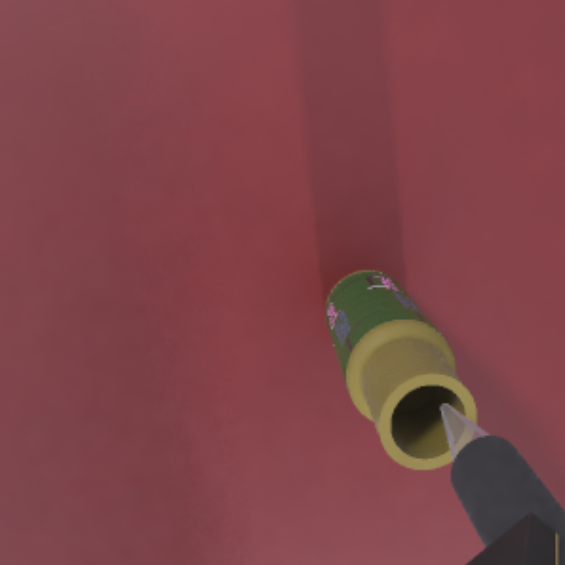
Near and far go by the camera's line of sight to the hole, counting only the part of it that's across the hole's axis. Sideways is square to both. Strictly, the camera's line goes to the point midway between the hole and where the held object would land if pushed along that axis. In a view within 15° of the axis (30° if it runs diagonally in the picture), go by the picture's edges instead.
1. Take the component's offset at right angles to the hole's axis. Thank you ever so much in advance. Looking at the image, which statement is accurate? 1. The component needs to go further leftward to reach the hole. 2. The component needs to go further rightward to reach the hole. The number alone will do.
1

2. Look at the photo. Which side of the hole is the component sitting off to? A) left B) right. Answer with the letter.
B

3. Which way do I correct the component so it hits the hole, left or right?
left

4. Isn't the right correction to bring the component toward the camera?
No

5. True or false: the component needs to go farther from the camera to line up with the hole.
True
